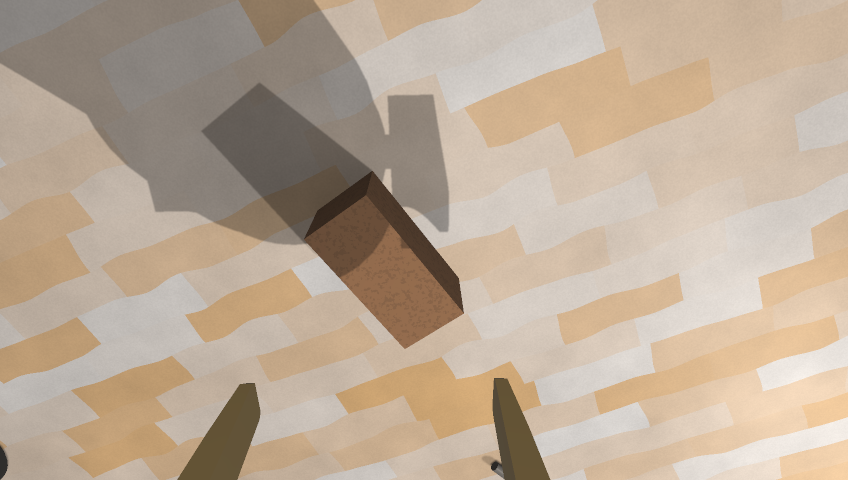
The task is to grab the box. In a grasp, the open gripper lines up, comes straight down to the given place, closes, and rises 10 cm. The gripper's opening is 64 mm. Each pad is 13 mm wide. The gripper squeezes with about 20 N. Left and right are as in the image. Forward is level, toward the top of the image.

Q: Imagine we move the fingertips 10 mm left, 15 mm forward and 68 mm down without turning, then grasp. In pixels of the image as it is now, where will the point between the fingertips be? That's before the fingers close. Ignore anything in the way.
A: (362, 238)

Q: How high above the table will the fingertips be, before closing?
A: 18 mm

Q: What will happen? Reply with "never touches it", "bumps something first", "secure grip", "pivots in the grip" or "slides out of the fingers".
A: secure grip

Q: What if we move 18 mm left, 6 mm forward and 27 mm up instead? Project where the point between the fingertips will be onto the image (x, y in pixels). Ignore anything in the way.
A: (284, 462)

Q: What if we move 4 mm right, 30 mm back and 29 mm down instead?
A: (396, 402)

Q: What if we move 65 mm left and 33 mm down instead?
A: (184, 326)

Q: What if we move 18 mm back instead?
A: (378, 442)

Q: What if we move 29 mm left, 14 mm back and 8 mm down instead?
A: (280, 413)

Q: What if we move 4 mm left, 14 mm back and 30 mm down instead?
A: (371, 364)
